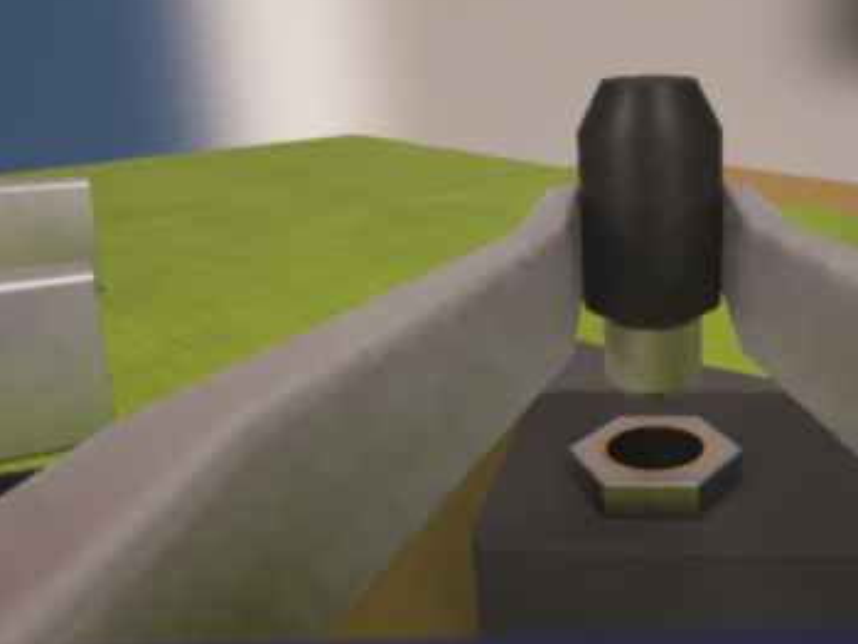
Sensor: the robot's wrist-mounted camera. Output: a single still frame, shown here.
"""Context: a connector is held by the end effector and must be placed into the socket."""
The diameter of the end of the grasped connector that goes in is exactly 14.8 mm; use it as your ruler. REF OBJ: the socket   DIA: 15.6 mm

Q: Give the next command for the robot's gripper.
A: It's lined up and straight, so push it straight in.
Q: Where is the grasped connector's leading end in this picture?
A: (654, 387)
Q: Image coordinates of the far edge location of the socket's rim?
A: (654, 426)
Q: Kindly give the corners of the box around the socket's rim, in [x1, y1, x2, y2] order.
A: [605, 426, 704, 470]
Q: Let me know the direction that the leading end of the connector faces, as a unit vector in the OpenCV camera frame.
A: [0.01, 0.95, 0.30]
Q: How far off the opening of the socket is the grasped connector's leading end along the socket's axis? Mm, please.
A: 10.2 mm
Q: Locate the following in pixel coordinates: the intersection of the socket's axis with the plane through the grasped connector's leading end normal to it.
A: (654, 387)
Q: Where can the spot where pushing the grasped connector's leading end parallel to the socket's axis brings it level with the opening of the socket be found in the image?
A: (655, 447)
